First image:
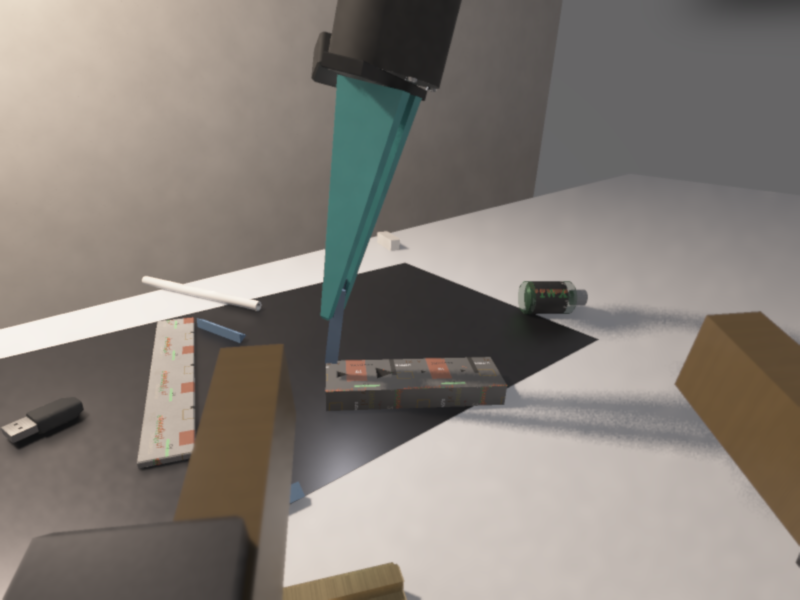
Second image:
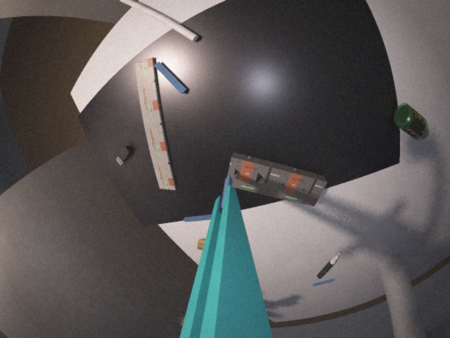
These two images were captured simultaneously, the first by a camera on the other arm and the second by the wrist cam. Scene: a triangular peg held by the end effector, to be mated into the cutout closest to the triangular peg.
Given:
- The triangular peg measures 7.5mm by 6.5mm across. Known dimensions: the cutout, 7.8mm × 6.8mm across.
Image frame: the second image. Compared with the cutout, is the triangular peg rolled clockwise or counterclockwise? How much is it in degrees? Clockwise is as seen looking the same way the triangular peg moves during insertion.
Unclear from this view: somewhere between 51 degrees clockwise and 14 degrees clockwise. I'd look again from closer, or from another side.
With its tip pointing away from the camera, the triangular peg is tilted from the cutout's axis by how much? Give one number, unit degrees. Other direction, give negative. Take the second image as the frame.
4
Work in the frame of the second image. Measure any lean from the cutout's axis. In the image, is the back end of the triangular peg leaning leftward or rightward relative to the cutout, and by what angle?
Rightward, 6°
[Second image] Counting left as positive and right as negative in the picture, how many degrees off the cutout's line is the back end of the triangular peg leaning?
-6°
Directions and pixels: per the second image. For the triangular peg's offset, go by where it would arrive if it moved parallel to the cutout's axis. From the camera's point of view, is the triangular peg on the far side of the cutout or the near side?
The far side
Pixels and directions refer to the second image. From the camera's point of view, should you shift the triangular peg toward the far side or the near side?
The near side
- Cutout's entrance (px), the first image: (341, 373)
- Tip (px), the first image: (330, 362)
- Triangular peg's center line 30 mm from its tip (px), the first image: (336, 315)
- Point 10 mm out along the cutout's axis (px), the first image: (340, 359)
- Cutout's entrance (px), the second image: (236, 172)
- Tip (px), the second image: (229, 178)
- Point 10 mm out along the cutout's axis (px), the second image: (235, 177)
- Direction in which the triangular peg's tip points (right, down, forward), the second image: [0.08, -0.44, 0.89]
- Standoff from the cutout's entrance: 9.9 mm
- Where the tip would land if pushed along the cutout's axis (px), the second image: (230, 173)
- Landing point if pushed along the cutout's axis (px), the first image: (331, 376)
